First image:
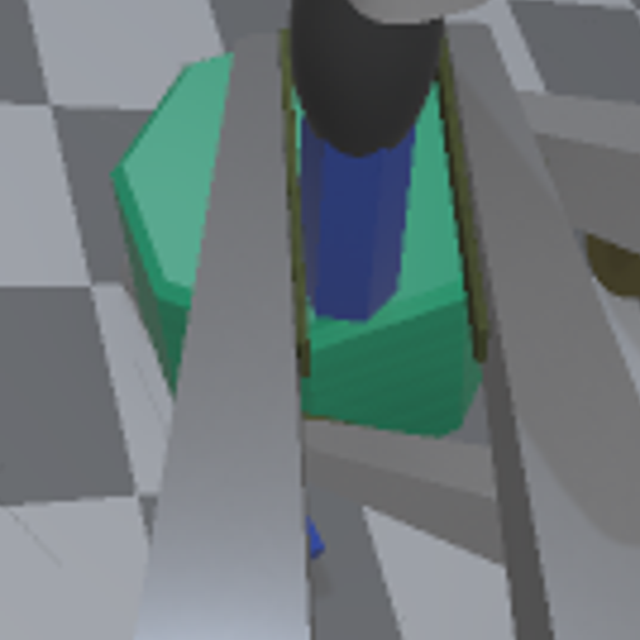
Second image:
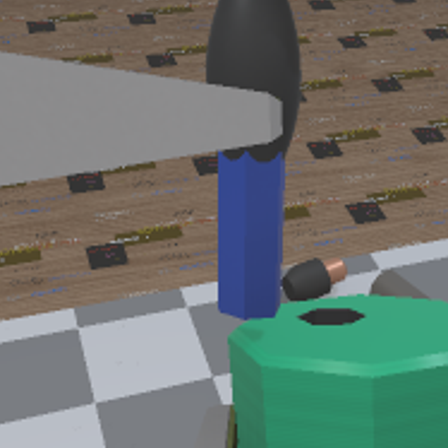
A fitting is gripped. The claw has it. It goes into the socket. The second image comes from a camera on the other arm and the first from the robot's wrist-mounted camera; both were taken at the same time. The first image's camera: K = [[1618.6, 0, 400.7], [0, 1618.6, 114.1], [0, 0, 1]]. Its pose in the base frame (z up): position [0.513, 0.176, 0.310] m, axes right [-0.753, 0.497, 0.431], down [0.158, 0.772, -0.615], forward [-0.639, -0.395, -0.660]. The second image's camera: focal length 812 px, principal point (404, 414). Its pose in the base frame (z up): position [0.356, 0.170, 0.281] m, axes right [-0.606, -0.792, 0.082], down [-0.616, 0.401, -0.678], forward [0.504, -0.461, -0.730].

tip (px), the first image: (346, 286)
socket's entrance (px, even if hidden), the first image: (263, 206)
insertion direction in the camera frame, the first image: [0.00, 0.65, 0.76]
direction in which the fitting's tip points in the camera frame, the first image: [-0.07, 0.71, 0.70]
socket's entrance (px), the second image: (331, 316)
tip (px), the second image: (250, 309)
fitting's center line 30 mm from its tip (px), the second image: (254, 66)
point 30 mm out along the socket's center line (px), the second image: (324, 93)
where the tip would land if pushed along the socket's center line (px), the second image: (251, 333)
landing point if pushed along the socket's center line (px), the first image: (347, 308)
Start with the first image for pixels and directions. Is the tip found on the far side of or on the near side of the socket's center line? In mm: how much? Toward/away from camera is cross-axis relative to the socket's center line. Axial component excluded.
near side, 11.6 mm
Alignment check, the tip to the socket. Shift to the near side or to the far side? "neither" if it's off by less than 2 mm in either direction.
far side
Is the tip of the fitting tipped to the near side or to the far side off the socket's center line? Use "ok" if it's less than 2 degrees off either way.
near side
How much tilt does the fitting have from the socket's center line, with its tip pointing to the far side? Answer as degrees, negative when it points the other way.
-5
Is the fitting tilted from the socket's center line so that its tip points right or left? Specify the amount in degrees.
left, 5 degrees
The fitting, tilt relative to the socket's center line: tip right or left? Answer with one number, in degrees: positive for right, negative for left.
-5
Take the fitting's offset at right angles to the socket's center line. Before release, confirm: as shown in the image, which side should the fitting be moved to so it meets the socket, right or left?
Left
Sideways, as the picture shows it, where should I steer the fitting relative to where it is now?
Further left
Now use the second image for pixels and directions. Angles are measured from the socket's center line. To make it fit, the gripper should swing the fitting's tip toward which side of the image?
Right
